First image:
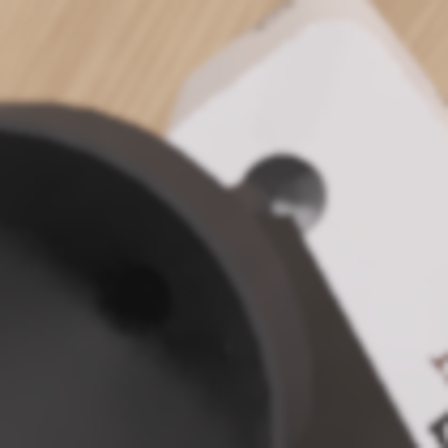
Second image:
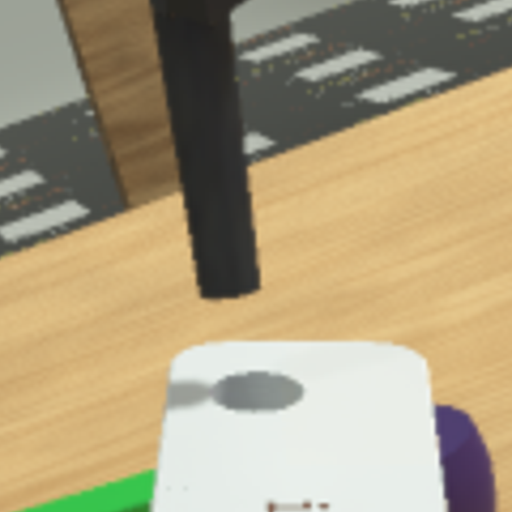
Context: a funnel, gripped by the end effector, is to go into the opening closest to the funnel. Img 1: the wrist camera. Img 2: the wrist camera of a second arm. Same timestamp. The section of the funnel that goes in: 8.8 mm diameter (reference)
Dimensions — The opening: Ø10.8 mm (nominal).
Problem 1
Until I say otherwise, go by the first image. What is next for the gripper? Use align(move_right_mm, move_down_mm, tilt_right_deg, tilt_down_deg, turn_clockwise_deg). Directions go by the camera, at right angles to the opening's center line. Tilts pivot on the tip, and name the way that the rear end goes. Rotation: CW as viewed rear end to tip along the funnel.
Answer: align(4.3, 0.7, 12, 3, 0)
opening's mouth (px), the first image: (282, 196)
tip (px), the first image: (243, 212)
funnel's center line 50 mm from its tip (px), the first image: (112, 316)
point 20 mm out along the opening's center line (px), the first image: (282, 242)
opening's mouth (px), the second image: (256, 391)
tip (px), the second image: (230, 292)
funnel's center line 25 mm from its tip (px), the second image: (197, 59)
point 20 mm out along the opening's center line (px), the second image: (254, 221)
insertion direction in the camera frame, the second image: [0.00, 0.83, 0.55]
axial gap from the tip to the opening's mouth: 10.6 mm
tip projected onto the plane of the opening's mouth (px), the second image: (232, 379)
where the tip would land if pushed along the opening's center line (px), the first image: (245, 189)
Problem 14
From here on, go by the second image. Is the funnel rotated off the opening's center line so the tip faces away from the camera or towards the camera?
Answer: towards
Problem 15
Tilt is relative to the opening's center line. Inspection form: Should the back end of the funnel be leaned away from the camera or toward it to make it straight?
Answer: The back end should be leaned 11° toward the camera.
